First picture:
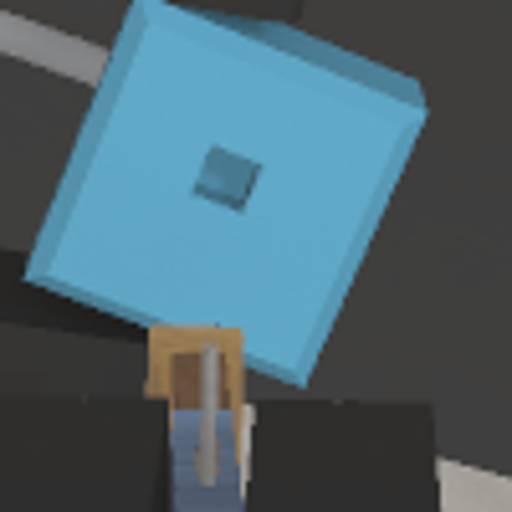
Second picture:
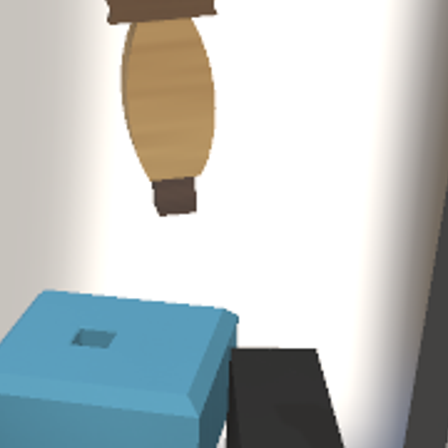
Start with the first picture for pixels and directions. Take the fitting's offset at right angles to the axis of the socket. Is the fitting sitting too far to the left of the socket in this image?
Yes
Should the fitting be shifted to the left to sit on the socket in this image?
No
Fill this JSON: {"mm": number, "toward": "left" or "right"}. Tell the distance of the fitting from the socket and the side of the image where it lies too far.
{"mm": 2.3, "toward": "left"}
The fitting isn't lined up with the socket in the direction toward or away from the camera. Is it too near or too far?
Too far
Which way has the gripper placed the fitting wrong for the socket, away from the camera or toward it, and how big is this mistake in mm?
Away from the camera, 11.3 mm.
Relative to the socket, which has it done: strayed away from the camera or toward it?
away
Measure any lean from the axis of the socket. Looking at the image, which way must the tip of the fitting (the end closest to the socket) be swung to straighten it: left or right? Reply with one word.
right
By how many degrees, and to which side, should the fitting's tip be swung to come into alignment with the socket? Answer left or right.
2 degrees, right
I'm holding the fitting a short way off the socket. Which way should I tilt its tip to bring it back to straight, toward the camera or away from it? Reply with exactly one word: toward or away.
toward
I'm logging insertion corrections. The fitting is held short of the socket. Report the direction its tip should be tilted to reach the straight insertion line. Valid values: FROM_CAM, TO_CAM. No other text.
TO_CAM
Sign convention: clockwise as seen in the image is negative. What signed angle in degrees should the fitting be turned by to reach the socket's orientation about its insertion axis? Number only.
-21
